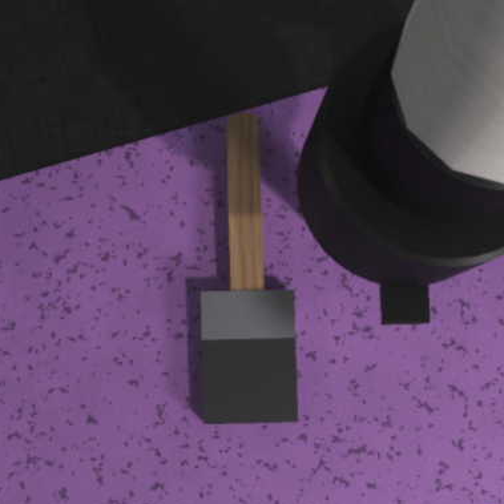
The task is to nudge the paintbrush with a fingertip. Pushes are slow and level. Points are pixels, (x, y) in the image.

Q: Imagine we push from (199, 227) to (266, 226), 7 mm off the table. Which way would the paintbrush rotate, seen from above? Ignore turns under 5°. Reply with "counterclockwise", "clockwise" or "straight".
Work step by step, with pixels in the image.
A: In the image, it goes mostly right.
The center of mass is at (246, 299).
The push's line passes above the center of mass.
Pushing right, above the center of mass, turns it clockwise.
Answer: clockwise
